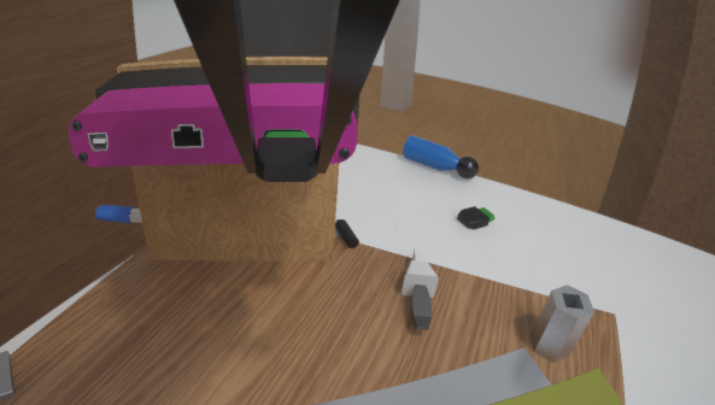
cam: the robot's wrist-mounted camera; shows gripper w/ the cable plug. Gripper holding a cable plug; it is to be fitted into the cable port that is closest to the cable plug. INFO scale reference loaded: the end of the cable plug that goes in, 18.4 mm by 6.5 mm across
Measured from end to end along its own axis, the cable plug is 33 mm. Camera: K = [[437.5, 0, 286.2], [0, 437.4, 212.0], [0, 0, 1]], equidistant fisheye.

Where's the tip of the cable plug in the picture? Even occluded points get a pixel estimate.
(286, 138)
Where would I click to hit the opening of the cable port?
(284, 137)
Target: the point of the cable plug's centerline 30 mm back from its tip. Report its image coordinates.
(286, 170)
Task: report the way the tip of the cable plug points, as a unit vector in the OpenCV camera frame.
[0.00, -0.53, 0.85]
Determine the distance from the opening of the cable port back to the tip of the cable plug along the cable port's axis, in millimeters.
8.2 mm
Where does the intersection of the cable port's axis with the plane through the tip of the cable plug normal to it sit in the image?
(284, 144)
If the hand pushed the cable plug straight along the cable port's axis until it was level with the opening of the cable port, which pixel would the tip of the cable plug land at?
(286, 131)
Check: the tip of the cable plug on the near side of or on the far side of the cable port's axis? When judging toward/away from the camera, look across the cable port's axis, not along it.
near side
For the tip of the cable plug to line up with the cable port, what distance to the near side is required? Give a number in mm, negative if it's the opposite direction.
-2.6
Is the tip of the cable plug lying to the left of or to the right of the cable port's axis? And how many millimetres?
right, 0.8 mm
